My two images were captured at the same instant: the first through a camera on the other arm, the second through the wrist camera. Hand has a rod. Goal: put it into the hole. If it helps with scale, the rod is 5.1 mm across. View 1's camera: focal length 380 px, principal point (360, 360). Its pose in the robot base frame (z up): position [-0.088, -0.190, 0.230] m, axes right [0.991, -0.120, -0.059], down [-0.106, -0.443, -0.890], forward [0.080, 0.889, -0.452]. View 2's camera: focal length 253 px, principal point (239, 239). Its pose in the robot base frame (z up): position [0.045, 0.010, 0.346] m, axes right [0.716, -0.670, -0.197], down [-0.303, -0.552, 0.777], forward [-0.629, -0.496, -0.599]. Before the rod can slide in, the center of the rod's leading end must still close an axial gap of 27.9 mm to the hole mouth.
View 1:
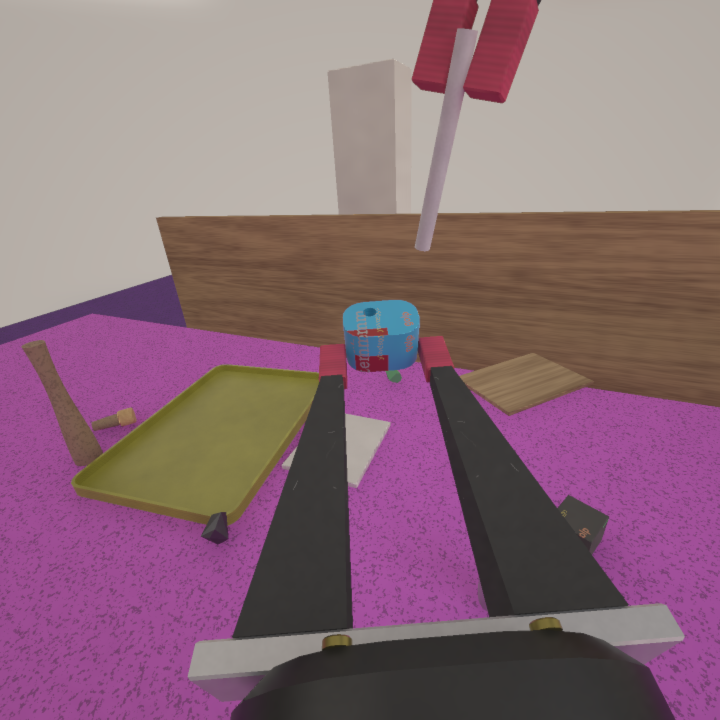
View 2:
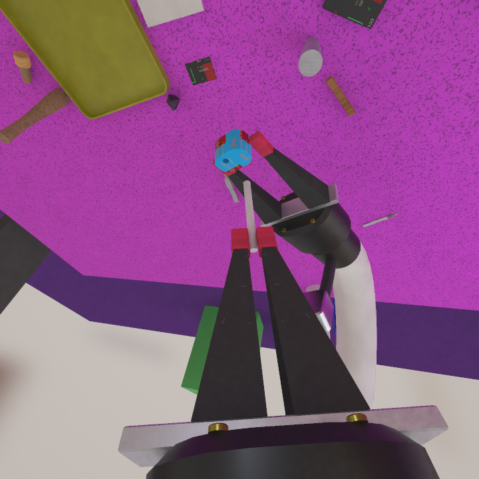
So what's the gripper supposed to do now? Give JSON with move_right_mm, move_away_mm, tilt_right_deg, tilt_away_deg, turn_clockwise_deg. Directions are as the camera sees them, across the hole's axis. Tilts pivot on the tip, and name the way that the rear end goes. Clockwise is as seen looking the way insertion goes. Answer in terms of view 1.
{"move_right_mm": -18.8, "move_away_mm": 0.4, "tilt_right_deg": -8, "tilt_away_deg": -7, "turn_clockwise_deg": 0}
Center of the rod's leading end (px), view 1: (422, 248)
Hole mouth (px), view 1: (369, 311)
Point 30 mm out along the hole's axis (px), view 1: (366, 242)
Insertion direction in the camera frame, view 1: [0.05, 0.70, 0.72]
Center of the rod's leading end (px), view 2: (246, 183)
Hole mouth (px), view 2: (225, 161)
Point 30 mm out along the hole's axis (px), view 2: (225, 193)
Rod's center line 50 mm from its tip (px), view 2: (252, 241)
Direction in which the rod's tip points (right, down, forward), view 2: [-0.06, -0.84, 0.54]
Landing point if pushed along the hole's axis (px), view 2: (246, 152)
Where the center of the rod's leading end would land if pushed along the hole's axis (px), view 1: (417, 312)
